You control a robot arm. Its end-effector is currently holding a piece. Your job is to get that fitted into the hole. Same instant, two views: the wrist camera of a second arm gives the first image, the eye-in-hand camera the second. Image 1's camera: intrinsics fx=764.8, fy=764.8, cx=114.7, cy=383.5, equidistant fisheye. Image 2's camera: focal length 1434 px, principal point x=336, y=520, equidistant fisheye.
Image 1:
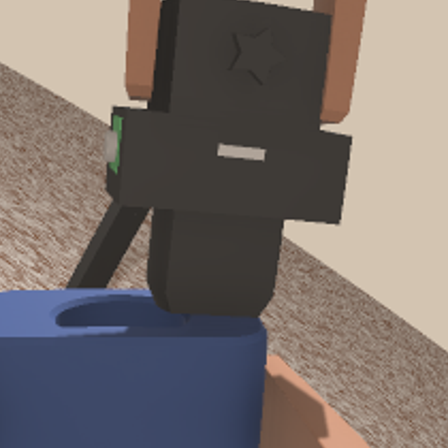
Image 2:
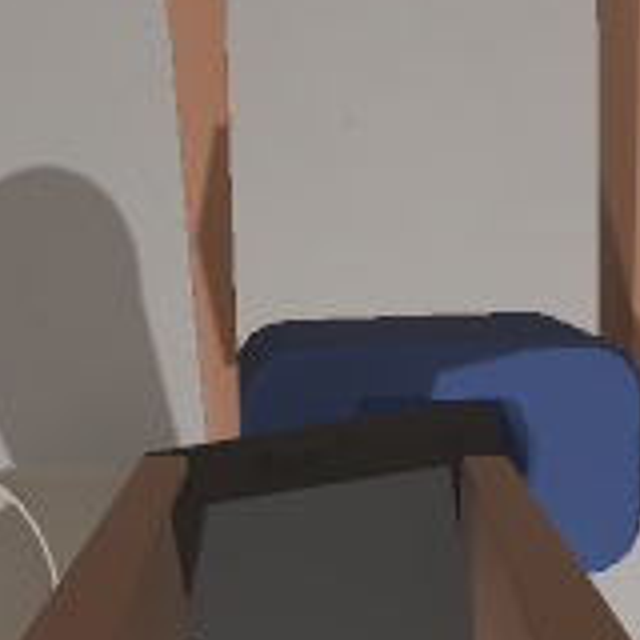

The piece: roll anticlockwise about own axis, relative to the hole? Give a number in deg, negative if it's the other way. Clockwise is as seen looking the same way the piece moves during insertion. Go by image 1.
+7
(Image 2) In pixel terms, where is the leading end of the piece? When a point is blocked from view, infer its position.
x=322, y=469
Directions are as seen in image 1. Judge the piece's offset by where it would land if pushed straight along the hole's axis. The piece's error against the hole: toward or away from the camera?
Away
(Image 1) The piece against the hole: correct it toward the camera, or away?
toward the camera
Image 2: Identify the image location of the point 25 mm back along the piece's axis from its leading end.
x=324, y=519
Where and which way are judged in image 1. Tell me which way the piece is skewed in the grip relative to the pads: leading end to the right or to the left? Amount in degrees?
0 deg
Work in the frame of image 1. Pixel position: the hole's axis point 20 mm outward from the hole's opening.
x=120, y=200
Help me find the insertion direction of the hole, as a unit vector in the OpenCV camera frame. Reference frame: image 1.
[0.00, 0.93, 0.38]
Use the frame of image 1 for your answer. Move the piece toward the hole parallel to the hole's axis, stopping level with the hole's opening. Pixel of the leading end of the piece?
x=207, y=312
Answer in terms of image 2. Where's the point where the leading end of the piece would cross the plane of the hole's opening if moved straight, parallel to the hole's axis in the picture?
x=321, y=467
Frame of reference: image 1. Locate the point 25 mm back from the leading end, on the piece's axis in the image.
x=224, y=166
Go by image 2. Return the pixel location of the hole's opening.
x=443, y=453
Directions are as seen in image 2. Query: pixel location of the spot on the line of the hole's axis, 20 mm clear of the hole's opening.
x=474, y=488
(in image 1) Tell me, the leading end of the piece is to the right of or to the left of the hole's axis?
Right
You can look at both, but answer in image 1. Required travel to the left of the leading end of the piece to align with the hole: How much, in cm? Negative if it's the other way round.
+1.54
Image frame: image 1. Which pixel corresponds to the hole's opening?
x=120, y=313
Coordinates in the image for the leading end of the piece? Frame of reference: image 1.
x=207, y=306
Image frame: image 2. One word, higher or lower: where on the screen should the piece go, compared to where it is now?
higher
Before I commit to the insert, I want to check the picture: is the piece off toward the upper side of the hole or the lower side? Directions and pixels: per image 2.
It's off toward the lower side in the picture.
